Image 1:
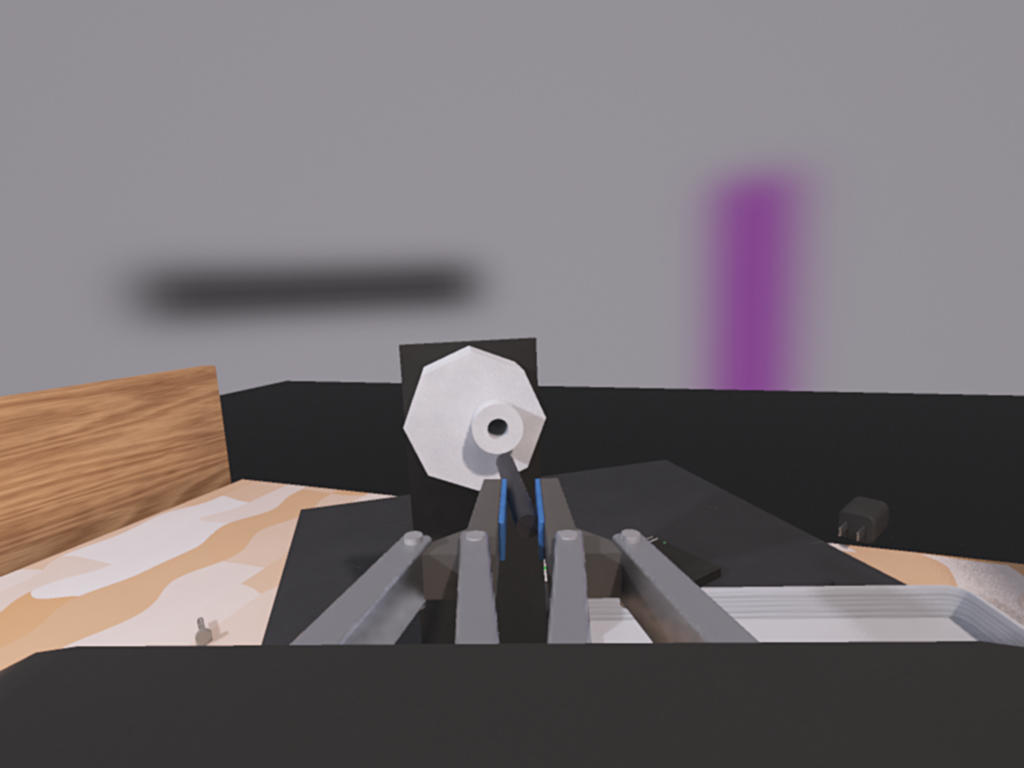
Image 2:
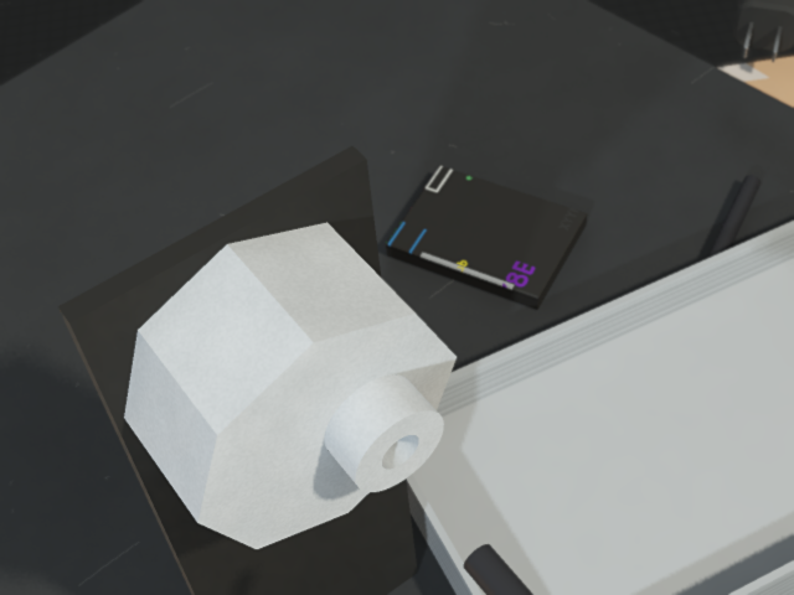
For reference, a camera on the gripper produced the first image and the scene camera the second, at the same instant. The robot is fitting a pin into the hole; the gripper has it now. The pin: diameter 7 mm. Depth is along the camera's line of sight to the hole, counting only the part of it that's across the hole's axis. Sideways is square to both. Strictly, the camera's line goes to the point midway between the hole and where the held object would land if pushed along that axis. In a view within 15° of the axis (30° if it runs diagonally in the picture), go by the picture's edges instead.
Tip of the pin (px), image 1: [504, 462]
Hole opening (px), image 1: [498, 429]
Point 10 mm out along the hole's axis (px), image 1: [500, 434]
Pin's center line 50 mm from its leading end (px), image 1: [522, 511]
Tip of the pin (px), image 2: [477, 556]
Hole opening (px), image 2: [400, 452]
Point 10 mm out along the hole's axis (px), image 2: [429, 485]
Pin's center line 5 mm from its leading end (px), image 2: [492, 575]
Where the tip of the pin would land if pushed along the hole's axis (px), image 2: [402, 470]
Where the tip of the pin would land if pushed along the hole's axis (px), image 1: [498, 444]

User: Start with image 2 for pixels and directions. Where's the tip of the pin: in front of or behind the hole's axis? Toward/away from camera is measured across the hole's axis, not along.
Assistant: Behind

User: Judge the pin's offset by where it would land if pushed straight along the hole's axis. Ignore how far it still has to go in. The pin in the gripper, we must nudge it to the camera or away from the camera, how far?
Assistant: To the camera, 6.8 mm.
